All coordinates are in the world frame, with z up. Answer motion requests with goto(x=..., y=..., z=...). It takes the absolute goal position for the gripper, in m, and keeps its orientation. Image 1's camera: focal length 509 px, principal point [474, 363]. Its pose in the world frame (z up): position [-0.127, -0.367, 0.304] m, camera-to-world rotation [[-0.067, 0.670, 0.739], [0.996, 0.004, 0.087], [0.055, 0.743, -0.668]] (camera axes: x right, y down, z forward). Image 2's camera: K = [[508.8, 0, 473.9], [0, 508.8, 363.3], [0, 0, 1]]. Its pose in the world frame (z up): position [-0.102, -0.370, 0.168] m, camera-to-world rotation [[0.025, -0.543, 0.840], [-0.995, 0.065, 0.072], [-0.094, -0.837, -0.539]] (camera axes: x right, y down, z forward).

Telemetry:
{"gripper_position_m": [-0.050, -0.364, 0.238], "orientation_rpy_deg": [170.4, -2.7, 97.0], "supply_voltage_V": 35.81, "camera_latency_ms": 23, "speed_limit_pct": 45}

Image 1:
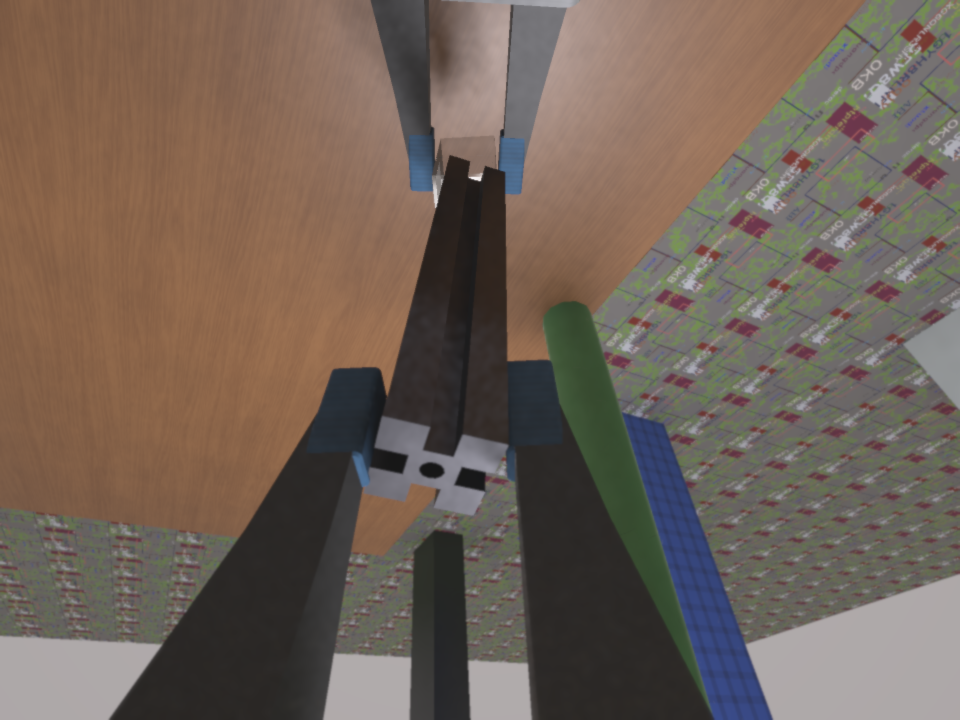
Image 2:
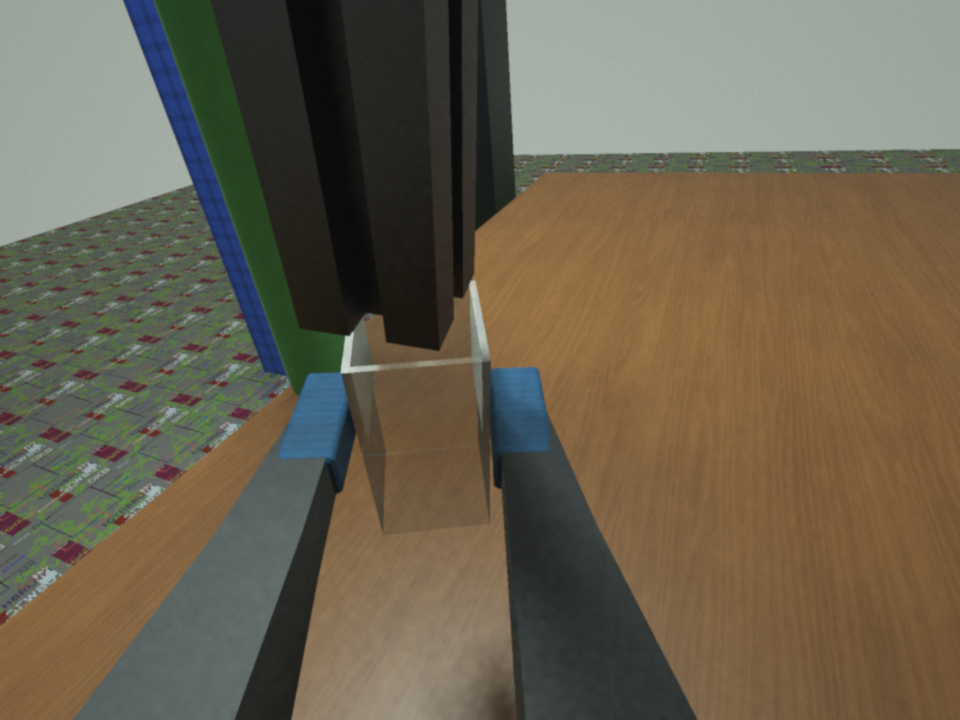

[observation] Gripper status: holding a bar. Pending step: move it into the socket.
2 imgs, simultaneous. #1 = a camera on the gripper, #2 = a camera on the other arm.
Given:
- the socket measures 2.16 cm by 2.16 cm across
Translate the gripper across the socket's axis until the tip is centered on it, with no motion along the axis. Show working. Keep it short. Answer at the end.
Now at [-0.050, -0.364, 0.238]
Move by [0.010, -0.001, 0.002]
x: -0.050 + 0.010 = -0.040
y: -0.364 - 0.001 = -0.365
z: 0.238 + 0.002 = 0.240
Answer: goto(x=-0.040, y=-0.365, z=0.240)
